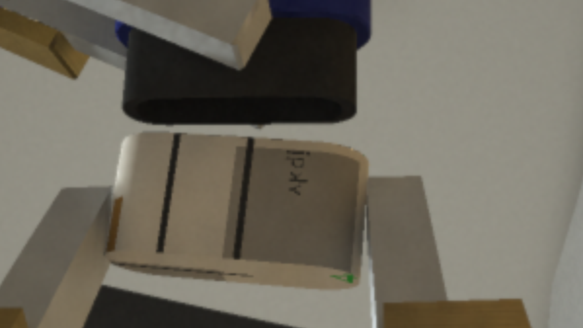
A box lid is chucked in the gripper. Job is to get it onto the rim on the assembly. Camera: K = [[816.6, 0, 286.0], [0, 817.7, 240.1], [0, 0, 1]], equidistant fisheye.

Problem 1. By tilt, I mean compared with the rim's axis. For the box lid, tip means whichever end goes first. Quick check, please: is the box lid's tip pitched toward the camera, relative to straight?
No
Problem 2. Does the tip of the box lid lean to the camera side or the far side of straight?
It leans to the far side, by 3°.
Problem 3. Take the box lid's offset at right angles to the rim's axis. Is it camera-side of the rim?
No.
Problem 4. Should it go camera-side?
Yes.
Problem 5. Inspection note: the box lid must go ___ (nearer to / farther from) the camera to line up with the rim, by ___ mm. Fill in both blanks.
Nearer to, 8.9 mm
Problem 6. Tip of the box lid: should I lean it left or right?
Left.
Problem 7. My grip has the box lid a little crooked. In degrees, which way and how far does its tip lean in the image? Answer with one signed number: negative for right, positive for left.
-5°
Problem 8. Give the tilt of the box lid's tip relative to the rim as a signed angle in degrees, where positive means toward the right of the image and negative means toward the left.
+5°
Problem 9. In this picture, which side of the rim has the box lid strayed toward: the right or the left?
It has strayed toward the right.
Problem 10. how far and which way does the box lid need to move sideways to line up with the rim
1.9 mm left
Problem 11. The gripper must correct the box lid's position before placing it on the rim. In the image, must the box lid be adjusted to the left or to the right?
To the left
